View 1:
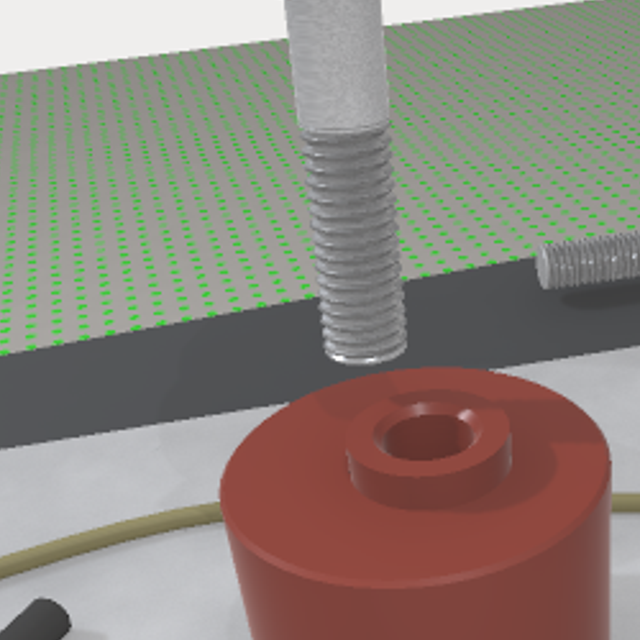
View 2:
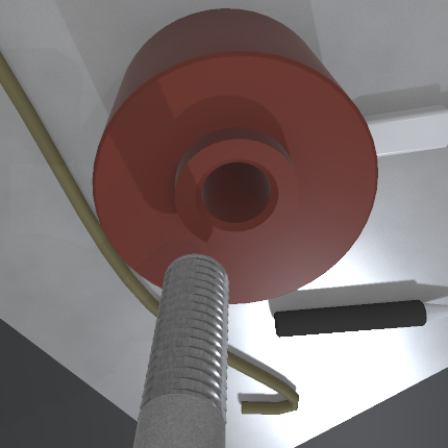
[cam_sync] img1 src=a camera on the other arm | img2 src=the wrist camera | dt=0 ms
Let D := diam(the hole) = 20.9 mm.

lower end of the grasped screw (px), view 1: [366, 349]
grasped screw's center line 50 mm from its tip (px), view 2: [182, 415]
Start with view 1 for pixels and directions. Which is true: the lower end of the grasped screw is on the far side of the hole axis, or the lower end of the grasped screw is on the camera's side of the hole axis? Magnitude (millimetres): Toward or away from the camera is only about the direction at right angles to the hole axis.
far side, 23.0 mm
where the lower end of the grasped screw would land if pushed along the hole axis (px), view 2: [196, 259]
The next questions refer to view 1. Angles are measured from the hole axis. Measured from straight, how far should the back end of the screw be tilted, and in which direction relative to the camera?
4°, toward the camera
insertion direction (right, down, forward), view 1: [0.05, 0.82, 0.57]
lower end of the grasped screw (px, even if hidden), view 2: [196, 278]
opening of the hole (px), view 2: [236, 196]
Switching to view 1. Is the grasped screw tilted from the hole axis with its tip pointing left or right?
left
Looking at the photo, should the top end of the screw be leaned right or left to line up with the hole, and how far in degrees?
Left, 2°
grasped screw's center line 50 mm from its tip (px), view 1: [345, 133]
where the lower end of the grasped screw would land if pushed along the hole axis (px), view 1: [371, 386]
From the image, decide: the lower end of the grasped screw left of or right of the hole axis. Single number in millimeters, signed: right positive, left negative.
-11.7
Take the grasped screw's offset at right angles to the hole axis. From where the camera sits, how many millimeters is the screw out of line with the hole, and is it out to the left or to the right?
11.7 mm, to the left
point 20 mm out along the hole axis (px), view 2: [242, 232]
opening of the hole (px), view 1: [427, 430]
